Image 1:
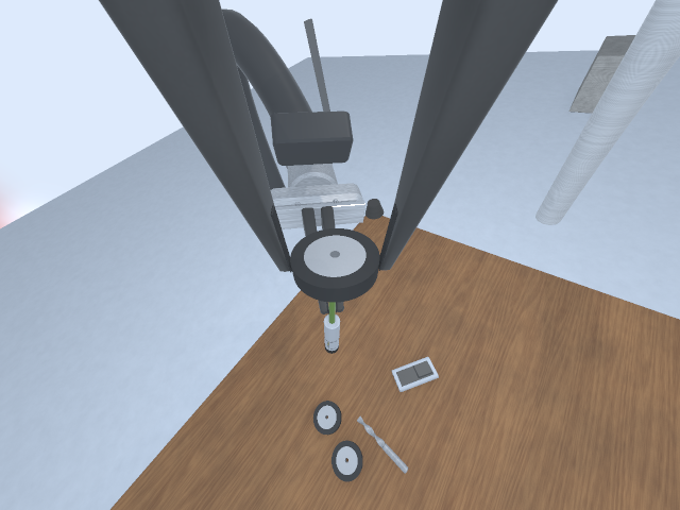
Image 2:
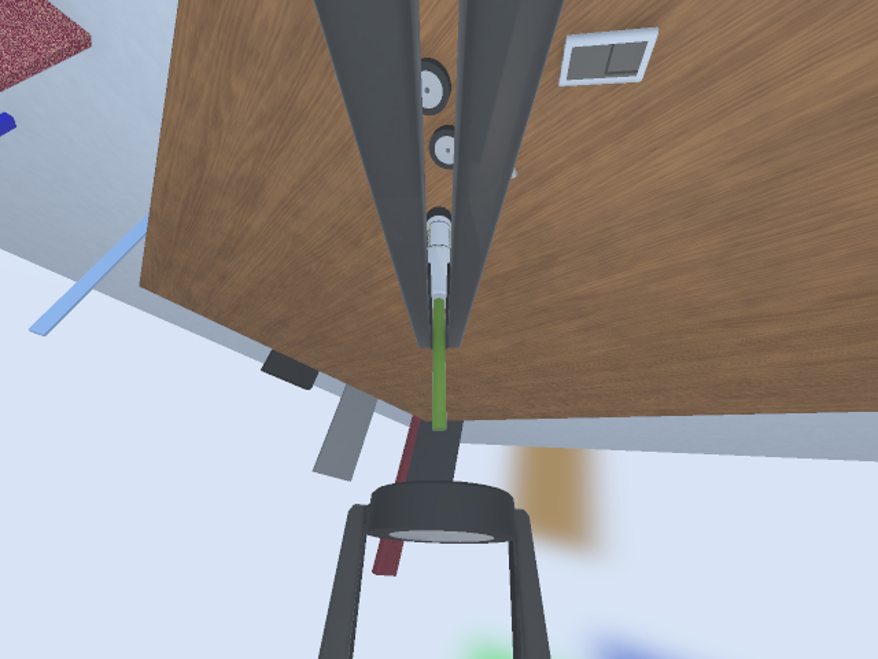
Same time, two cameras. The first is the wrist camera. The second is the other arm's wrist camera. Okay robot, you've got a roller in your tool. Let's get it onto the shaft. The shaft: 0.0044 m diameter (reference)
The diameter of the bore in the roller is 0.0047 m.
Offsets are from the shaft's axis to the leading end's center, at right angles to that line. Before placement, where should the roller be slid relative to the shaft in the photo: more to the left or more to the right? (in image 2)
It should be slid more to the left.

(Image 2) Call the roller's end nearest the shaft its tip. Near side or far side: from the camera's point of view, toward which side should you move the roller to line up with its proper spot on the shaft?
Near side

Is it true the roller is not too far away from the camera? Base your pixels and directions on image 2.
No

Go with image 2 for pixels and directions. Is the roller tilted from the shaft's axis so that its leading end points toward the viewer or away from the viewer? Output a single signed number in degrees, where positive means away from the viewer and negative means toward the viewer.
+7

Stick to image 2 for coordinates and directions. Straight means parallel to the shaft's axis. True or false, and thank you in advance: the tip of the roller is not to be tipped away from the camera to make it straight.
True

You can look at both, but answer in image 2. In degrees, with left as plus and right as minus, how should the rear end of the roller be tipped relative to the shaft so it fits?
-2°

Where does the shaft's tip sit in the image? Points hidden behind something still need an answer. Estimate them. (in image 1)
(332, 281)

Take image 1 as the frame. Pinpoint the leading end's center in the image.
(335, 269)

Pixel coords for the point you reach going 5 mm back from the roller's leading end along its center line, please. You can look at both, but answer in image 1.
(335, 261)

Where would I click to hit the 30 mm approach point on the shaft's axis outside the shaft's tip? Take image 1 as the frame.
(332, 243)

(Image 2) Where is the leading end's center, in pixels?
(442, 496)

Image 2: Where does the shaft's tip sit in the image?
(439, 429)

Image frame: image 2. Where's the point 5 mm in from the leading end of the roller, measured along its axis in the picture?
(441, 516)

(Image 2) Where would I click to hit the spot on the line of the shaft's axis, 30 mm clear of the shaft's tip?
(439, 550)

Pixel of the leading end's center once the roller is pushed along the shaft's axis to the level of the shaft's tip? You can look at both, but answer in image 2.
(441, 433)

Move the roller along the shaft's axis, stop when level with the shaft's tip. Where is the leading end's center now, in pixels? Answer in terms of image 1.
(335, 289)

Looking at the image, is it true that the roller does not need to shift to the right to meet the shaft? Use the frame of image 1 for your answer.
Yes

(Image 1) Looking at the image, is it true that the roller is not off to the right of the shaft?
No

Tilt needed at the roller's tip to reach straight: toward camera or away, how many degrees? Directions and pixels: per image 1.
Away, 7°

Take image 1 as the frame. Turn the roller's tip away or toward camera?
away
